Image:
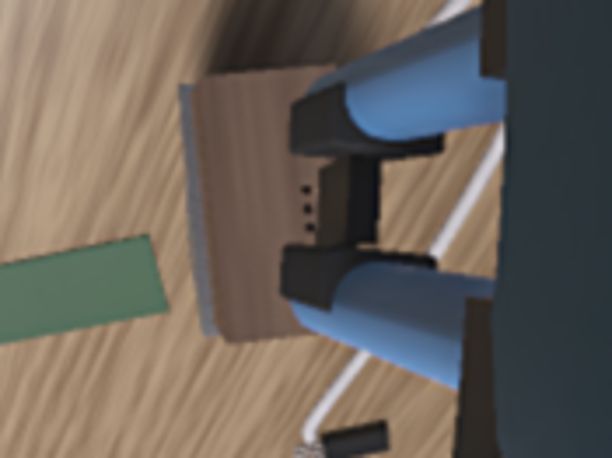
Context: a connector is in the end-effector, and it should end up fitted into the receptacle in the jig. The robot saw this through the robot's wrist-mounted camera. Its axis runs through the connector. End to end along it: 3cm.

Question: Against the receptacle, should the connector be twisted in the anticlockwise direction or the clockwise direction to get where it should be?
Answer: anticlockwise
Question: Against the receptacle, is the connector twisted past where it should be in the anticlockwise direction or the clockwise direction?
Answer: clockwise
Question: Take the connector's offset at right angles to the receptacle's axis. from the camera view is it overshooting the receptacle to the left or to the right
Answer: to the left
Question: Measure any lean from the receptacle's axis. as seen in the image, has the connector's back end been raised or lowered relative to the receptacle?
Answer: it's been raised.
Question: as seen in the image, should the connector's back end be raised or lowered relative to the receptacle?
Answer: it should be lowered.
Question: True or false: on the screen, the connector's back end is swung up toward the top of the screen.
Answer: True
